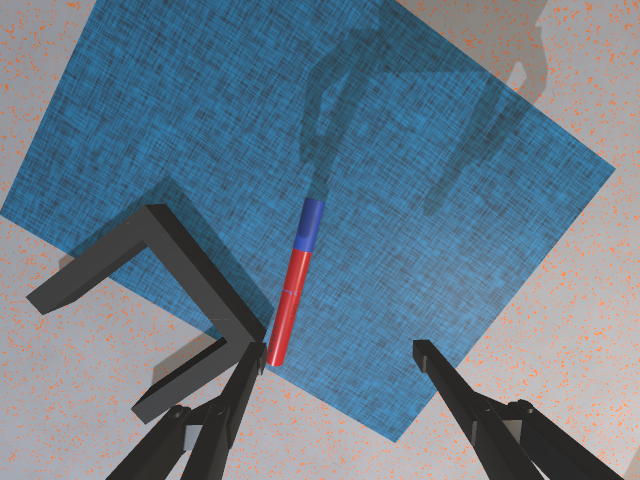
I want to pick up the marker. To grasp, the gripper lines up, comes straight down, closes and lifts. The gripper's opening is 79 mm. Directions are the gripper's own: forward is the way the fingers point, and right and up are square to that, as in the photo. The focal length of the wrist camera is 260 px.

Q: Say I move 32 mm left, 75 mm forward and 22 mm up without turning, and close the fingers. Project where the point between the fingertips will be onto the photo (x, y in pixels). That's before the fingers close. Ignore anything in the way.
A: [292, 271]

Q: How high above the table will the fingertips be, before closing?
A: 6 mm

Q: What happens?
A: It's held firmly, and lifts cleanly.
